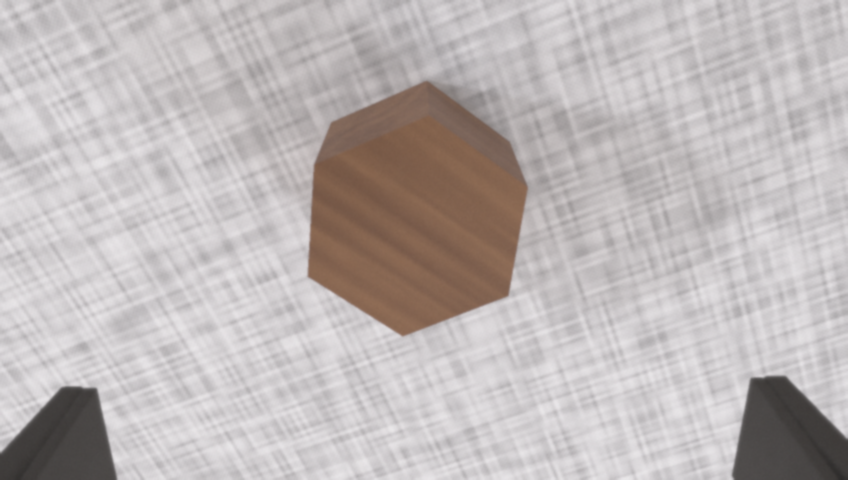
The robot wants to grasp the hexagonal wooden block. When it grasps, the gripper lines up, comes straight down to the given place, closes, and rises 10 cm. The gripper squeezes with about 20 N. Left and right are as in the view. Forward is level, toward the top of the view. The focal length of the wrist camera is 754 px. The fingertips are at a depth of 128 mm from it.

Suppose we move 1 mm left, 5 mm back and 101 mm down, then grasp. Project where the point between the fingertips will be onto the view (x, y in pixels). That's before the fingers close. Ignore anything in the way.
(418, 229)

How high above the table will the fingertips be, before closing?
22 mm

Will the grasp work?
Yes.

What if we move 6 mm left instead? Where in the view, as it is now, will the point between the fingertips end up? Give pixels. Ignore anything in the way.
(390, 432)

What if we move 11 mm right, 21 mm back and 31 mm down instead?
(474, 418)

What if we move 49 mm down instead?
(422, 296)

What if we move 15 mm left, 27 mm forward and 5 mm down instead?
(333, 275)

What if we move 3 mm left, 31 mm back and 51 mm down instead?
(409, 403)

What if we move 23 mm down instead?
(423, 358)

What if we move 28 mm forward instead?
(424, 287)

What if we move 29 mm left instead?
(255, 432)
